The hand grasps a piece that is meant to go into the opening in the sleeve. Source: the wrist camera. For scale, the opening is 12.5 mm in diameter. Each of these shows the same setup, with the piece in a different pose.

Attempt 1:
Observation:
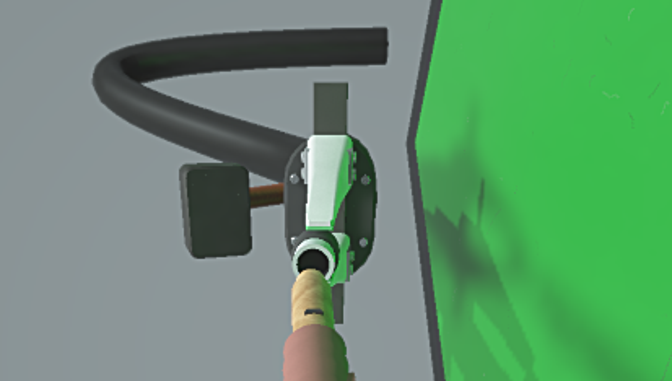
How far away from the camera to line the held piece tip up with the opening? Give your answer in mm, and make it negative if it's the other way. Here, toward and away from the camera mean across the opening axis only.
-3.7
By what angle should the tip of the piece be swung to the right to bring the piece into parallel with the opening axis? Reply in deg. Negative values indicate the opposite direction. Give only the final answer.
6
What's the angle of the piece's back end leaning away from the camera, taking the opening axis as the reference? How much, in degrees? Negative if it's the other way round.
4
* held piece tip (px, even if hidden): [311, 283]

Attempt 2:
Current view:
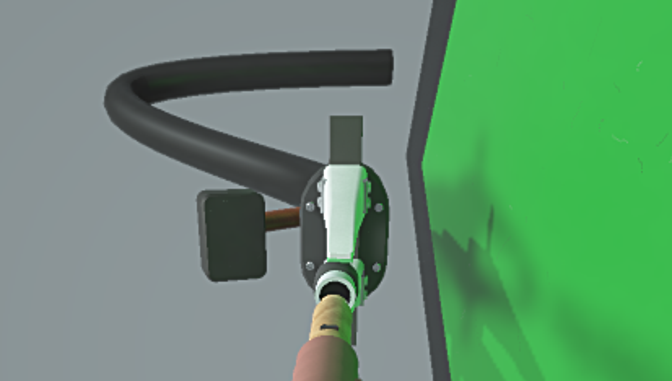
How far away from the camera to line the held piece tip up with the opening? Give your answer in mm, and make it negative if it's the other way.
0.0
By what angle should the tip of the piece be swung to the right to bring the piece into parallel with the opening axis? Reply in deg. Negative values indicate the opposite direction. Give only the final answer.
0
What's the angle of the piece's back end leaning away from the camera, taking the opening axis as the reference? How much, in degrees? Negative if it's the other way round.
0
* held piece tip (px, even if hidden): [333, 308]
